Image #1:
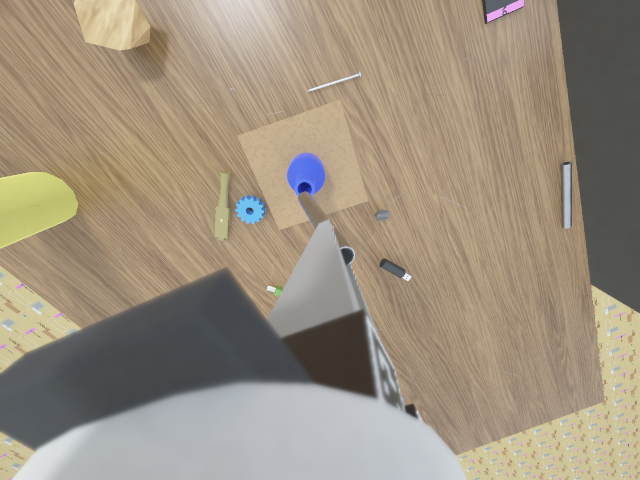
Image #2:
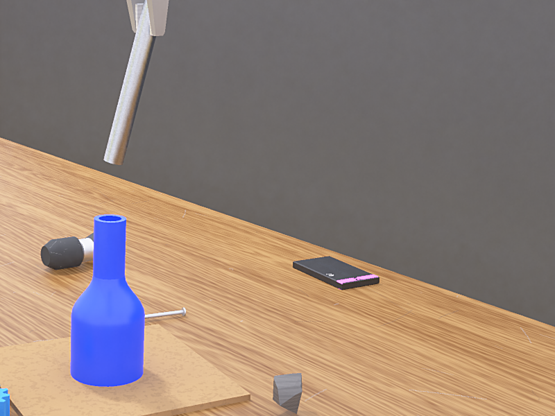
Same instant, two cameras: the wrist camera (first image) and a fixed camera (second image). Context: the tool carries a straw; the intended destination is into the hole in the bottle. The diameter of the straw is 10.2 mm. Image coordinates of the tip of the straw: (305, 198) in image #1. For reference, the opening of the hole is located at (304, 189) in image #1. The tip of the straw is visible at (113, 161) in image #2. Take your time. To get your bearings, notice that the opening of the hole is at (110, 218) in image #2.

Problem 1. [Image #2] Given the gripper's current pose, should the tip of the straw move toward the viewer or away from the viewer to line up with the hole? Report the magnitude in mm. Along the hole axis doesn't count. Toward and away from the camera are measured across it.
toward, 0.7 mm
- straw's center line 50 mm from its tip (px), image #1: (322, 224)
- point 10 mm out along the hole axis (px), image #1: (304, 192)
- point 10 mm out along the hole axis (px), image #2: (110, 199)
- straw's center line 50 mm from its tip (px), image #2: (137, 68)
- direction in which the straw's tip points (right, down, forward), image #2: [-0.28, 0.94, 0.20]
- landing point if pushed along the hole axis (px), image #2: (112, 218)
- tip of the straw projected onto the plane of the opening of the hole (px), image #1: (306, 188)
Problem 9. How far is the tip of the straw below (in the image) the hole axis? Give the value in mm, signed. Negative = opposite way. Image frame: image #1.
-0.6
